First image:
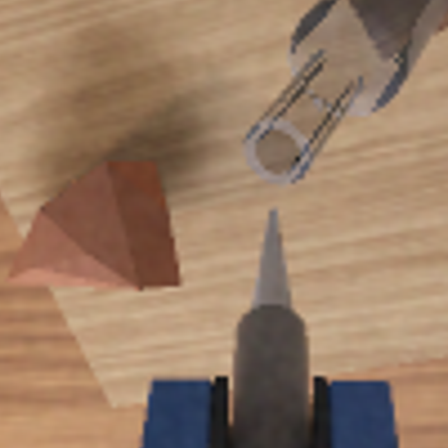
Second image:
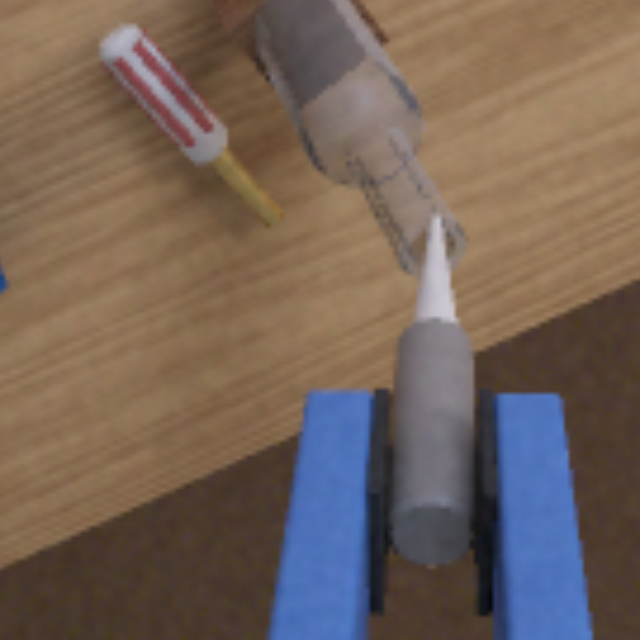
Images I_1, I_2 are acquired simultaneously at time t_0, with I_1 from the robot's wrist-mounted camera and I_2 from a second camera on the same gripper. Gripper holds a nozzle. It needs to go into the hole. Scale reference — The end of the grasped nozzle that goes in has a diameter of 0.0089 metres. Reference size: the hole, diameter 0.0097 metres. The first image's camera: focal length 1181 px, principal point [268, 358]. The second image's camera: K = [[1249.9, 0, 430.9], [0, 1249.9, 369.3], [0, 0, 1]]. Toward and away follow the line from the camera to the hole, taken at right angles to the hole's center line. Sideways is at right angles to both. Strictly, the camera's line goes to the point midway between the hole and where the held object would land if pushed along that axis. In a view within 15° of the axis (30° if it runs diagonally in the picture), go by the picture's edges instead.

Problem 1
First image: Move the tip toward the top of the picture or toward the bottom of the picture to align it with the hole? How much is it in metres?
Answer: 0.0104 m up
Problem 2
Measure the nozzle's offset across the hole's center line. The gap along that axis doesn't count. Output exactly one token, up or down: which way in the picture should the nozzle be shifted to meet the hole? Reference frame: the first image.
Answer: up
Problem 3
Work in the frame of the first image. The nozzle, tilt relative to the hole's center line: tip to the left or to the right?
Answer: left
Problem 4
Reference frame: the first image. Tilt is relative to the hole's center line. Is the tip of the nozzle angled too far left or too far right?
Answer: Too far left
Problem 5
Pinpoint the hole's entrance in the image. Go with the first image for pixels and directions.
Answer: [277, 152]
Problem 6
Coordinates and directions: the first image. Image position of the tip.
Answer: [273, 211]
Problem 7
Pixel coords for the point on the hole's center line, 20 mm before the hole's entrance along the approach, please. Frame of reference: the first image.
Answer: [248, 191]
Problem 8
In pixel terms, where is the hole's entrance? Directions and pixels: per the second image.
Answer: [432, 248]
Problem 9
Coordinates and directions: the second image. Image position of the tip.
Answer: [436, 219]
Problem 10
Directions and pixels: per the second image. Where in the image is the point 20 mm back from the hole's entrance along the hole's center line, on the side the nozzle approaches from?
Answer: [460, 297]
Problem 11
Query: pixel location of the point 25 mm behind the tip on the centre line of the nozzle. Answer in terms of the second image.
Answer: [435, 282]
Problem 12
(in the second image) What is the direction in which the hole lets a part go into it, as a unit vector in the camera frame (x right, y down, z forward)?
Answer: [-0.27, -0.55, 0.79]
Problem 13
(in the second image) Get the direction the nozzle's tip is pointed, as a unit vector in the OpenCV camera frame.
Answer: [0.01, -0.56, 0.83]
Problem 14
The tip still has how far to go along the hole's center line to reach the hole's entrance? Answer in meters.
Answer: 0.0067 m
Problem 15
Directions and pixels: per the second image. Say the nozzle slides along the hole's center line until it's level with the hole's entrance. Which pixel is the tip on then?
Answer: [426, 204]
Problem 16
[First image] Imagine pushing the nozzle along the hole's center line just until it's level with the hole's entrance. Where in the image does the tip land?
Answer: [282, 198]
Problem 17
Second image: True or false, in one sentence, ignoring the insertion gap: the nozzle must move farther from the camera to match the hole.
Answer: True, it must move farther from the camera.
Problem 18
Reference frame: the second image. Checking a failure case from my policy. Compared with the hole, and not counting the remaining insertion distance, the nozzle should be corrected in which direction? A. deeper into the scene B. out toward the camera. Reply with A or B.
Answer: A
